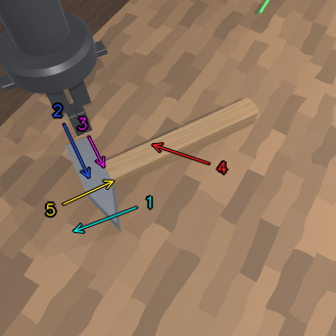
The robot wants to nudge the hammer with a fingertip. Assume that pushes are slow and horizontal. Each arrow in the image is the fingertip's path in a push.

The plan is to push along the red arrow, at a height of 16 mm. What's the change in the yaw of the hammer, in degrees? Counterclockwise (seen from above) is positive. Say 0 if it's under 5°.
23
